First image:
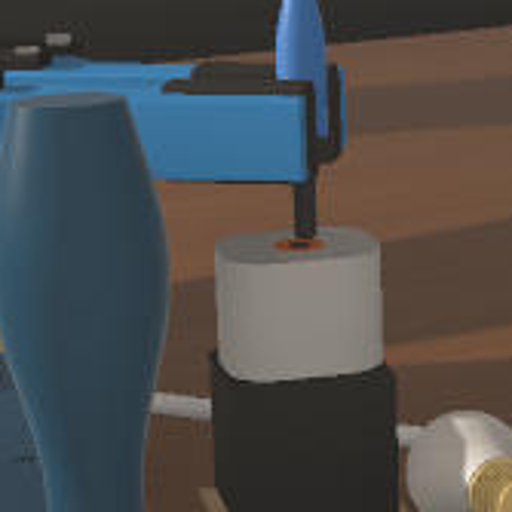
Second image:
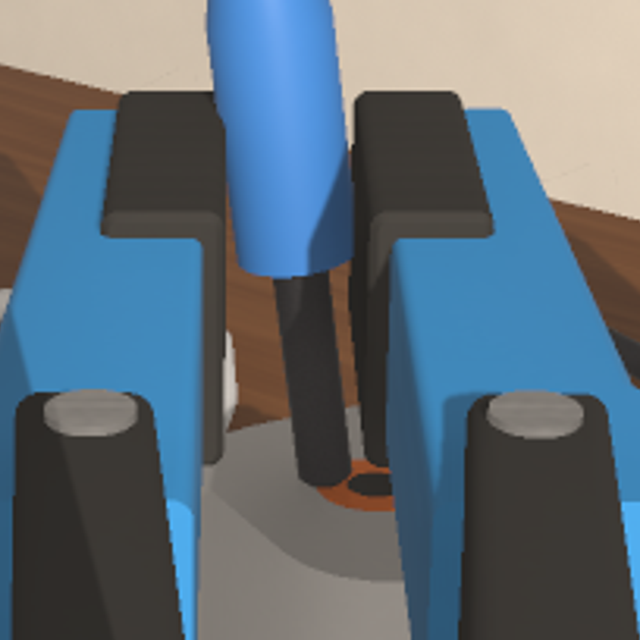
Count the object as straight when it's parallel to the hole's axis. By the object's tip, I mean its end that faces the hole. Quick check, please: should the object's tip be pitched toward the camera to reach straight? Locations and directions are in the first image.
No
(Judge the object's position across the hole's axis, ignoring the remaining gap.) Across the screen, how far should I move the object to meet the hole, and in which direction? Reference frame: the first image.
1.2 mm to the left
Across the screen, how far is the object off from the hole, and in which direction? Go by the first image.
1.2 mm to the right
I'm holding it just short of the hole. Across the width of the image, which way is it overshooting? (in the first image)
To the right.
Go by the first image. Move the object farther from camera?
No
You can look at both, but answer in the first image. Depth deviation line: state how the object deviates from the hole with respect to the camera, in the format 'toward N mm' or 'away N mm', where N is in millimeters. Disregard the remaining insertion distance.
away 3.4 mm
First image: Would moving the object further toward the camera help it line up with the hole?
Yes
